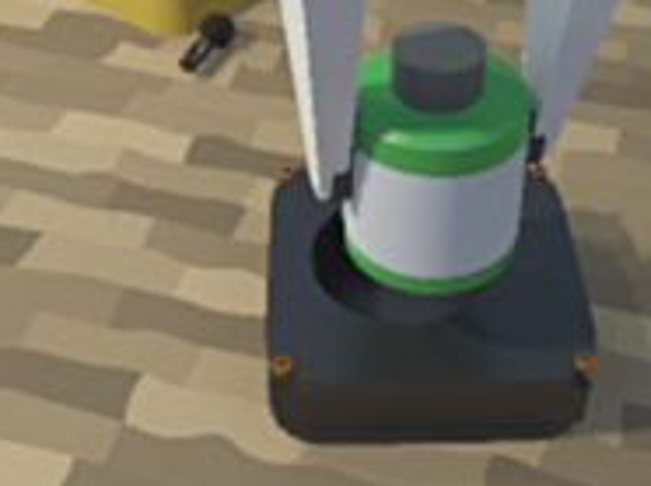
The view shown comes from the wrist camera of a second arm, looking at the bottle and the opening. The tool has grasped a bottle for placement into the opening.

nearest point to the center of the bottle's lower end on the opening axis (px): [404, 195]
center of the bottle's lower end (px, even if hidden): [430, 237]
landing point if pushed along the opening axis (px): [425, 298]
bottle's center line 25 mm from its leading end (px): [433, 167]
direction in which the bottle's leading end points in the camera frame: [0.00, 0.80, 0.60]
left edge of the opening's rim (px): [311, 247]
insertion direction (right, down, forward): [-0.03, 0.78, 0.63]

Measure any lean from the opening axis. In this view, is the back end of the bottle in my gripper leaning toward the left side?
Yes

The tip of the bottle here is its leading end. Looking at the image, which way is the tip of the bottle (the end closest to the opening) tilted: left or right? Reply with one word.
right

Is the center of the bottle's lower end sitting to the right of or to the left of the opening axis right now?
right

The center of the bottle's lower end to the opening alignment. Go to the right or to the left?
left

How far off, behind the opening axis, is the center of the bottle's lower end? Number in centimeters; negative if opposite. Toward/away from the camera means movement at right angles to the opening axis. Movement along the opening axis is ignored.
-1.67

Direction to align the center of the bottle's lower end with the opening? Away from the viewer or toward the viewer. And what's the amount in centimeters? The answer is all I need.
1.67 cm away
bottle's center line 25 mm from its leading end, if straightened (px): [436, 169]
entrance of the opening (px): [400, 254]
